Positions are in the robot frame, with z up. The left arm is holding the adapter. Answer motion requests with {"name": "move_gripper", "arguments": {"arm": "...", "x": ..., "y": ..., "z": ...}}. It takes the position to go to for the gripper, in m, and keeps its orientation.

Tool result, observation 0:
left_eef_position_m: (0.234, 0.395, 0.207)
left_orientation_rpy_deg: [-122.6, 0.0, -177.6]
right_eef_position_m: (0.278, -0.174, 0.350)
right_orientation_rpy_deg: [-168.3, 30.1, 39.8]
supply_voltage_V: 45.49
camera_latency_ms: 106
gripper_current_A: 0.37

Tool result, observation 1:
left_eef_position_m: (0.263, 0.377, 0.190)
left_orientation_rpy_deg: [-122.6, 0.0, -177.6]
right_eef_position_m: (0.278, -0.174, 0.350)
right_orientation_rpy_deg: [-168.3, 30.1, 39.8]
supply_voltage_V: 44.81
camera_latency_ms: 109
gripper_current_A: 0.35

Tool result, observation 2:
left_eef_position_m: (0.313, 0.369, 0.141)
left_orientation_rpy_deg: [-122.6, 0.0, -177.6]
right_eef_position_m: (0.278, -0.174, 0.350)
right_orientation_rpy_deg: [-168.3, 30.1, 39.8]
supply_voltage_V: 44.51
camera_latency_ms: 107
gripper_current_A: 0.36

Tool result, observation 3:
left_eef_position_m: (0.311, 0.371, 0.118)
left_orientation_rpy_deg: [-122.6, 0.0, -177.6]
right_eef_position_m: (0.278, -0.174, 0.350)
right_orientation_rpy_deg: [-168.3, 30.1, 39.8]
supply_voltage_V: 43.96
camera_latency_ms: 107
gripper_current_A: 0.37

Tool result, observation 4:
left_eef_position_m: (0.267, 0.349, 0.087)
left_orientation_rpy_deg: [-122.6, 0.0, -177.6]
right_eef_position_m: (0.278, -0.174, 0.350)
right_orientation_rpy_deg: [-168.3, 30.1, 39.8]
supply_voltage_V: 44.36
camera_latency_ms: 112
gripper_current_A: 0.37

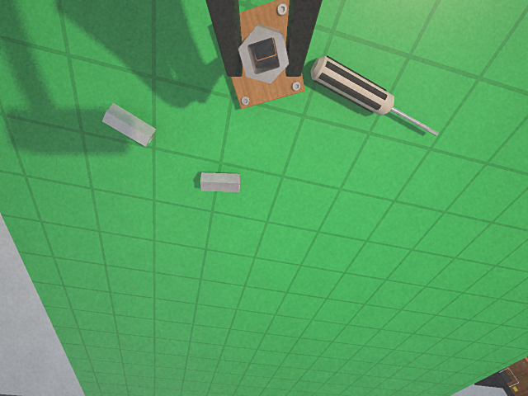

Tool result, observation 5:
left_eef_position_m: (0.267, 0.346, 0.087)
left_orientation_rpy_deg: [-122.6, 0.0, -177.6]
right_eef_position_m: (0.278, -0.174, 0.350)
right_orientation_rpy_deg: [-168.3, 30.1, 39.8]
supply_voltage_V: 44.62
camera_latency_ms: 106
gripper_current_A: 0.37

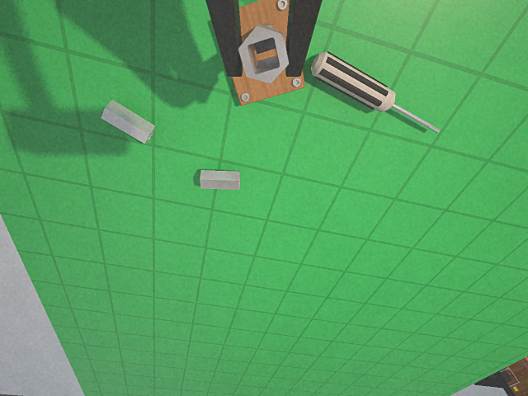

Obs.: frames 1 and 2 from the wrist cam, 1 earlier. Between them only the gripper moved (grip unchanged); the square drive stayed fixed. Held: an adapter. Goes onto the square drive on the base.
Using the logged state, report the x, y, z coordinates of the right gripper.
(0.278, -0.174, 0.350)

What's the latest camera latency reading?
106 ms
